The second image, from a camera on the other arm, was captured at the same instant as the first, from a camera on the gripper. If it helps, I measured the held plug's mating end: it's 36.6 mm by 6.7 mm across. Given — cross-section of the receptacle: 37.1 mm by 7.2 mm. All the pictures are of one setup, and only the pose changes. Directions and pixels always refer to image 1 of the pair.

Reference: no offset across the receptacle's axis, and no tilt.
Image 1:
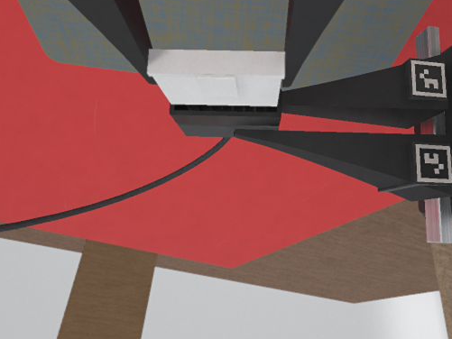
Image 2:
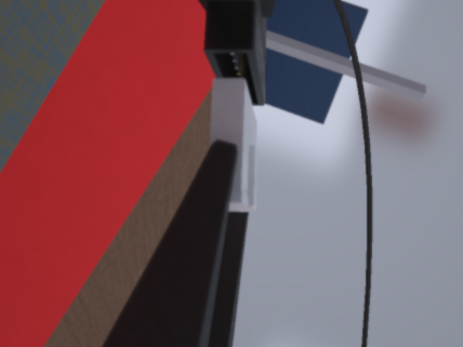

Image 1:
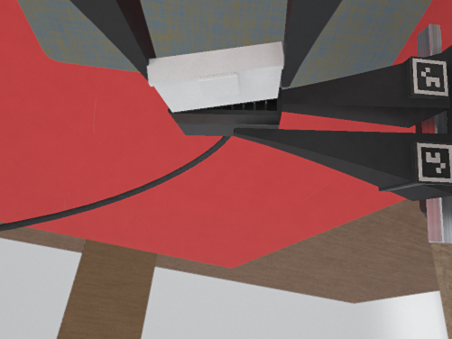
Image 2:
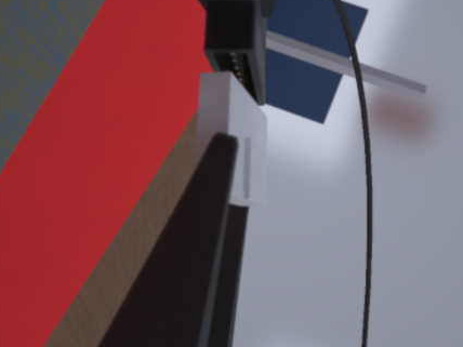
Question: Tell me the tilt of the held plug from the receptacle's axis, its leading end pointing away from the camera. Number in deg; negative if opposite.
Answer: 0.0

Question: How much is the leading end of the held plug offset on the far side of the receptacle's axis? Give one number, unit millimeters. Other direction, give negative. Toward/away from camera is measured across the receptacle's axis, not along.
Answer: 0

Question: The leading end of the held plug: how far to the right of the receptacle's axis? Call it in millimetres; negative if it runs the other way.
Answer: 0
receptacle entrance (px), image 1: x=225, y=100
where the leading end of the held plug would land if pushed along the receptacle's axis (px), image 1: x=224, y=100
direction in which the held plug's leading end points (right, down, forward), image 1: [0.01, 0.17, 0.99]
